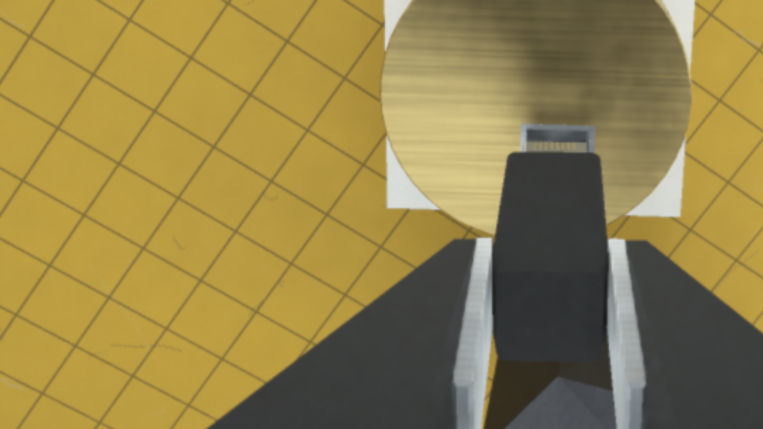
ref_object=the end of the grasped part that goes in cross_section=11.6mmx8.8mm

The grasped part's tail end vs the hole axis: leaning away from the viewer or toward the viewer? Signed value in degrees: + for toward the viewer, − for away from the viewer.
-1
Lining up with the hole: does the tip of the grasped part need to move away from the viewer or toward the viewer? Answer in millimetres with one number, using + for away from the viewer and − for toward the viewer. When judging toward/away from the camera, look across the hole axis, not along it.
+2
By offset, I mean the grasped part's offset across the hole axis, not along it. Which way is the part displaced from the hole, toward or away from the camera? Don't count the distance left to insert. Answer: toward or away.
toward
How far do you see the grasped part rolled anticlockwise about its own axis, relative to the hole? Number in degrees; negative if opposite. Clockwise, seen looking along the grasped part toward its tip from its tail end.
+1
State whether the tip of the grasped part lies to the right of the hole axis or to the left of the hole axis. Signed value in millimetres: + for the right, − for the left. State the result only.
0
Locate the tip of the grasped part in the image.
[554, 158]
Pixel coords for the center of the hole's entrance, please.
[557, 147]
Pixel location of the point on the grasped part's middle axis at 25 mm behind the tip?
[552, 216]
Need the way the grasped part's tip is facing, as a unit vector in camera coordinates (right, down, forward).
[0.02, -0.28, 0.96]
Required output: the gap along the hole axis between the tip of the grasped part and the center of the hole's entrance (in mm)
11 mm
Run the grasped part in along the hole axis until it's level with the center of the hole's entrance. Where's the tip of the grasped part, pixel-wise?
[554, 139]
